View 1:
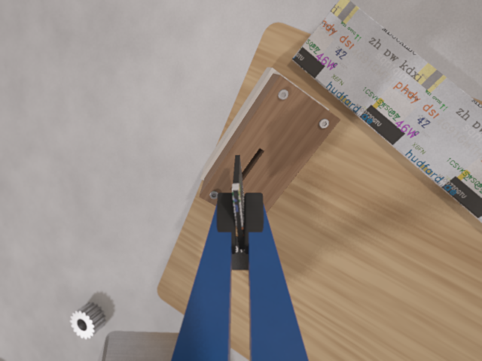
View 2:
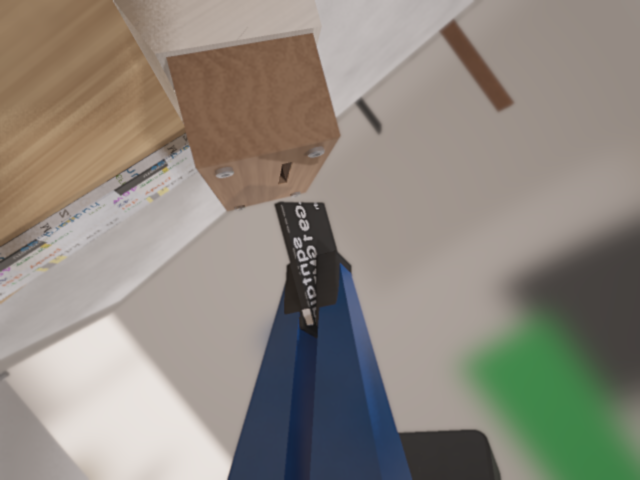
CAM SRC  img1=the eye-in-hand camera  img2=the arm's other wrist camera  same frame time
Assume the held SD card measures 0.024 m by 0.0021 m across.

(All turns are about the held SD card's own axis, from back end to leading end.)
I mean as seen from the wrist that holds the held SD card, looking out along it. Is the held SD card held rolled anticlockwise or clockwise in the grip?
anticlockwise

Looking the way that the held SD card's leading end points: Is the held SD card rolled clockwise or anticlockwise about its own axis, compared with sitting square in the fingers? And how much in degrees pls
5° anticlockwise

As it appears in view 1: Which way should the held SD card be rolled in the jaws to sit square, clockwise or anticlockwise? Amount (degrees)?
5° clockwise

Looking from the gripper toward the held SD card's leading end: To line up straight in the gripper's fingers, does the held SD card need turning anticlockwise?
no
